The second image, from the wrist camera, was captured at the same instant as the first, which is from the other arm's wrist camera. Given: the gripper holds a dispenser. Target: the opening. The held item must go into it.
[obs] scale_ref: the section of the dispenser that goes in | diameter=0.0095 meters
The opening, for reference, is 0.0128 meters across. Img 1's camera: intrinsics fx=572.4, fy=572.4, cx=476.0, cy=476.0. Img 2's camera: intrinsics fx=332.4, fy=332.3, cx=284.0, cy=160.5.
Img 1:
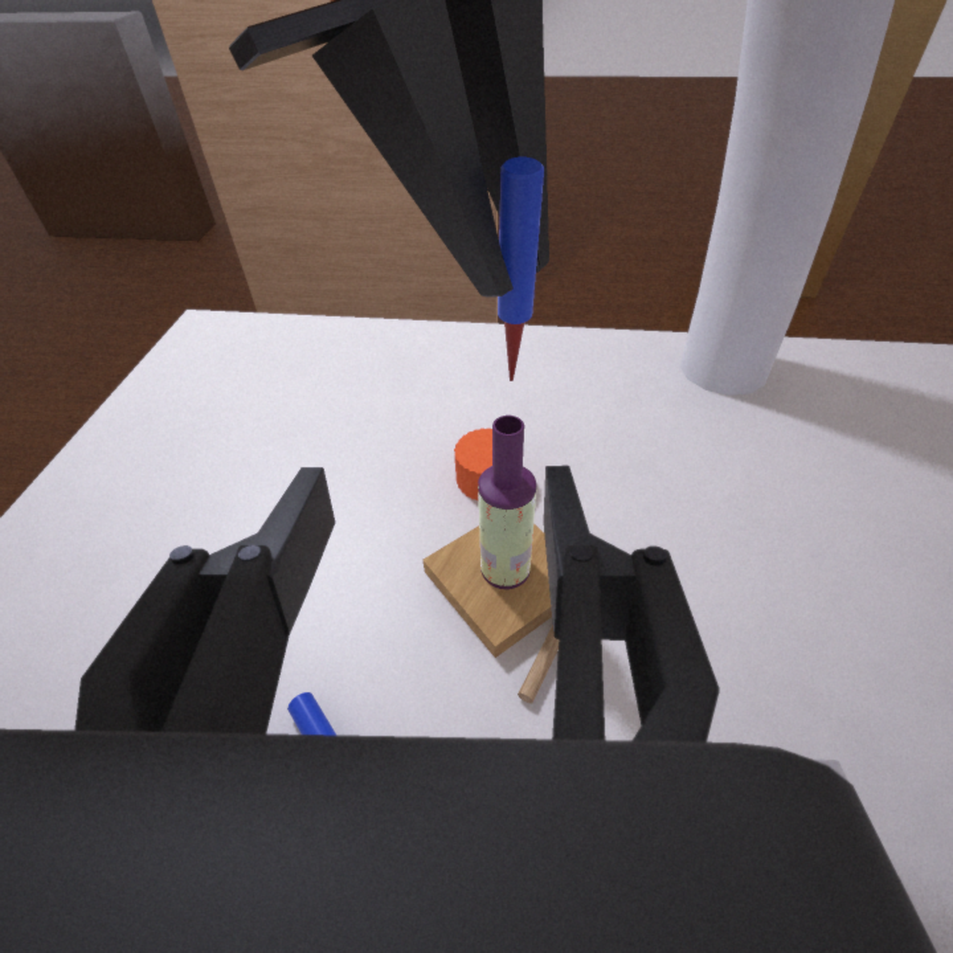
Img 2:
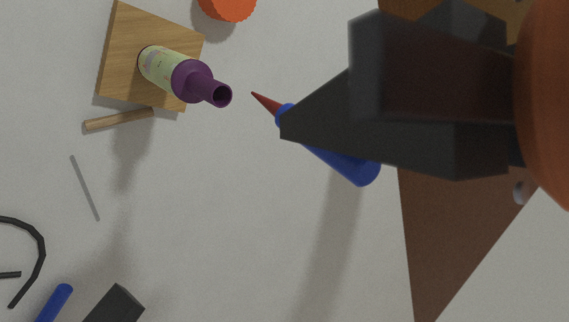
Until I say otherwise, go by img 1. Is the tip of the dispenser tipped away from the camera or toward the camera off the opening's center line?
Away

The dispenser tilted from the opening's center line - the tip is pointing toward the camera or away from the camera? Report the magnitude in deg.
Away, 7°

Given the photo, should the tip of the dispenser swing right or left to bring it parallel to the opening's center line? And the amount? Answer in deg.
Right, 1°

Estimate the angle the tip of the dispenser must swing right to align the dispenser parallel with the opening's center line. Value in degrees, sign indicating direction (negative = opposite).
1

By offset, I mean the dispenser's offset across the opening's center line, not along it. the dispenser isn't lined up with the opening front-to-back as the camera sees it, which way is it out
back, away from the camera

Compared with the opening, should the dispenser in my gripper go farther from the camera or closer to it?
It should go closer to the camera.

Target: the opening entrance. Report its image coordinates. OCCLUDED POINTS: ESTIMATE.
[508, 425]

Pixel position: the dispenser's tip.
[511, 379]

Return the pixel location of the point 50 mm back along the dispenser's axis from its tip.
[516, 288]

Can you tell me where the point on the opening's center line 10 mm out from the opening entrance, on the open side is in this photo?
[508, 408]

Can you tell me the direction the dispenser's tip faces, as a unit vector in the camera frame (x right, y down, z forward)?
[0.01, 0.60, 0.80]

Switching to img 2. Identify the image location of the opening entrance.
[222, 96]

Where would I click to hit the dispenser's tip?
[252, 92]

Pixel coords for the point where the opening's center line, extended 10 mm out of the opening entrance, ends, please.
[230, 100]

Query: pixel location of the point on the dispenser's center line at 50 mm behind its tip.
[300, 125]

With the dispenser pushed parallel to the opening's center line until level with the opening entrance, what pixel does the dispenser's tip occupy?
[236, 86]

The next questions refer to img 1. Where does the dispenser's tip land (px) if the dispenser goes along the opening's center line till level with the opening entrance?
[510, 409]

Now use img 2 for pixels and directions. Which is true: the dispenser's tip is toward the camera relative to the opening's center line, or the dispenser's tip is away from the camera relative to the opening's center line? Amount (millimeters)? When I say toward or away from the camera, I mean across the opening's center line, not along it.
Away, 7 mm

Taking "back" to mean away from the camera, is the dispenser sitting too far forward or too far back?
too far back
